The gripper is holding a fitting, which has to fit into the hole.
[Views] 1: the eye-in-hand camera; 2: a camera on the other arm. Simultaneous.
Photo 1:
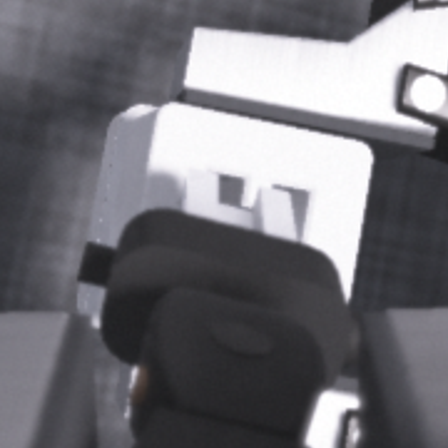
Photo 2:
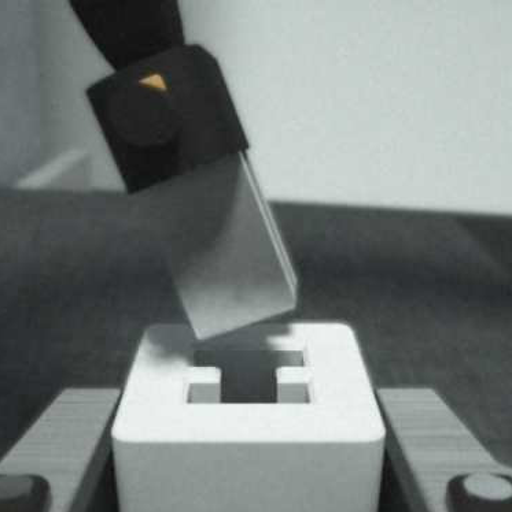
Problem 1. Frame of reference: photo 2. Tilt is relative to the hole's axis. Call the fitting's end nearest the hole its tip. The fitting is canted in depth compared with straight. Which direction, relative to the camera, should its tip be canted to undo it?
Away from the camera
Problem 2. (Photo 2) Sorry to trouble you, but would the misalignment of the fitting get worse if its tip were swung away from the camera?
No
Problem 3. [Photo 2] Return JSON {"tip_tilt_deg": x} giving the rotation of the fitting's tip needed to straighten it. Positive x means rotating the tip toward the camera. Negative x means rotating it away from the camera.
{"tip_tilt_deg": -10.7}
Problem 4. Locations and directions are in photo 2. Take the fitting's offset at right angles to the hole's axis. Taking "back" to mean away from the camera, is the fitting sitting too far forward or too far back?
too far back
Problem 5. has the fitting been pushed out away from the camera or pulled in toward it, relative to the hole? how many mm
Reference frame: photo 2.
pushed out away from the camera, 4.9 mm
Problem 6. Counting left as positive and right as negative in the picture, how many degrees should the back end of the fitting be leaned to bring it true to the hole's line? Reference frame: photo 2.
-21.3°
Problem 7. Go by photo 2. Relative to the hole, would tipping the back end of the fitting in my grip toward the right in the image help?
Yes
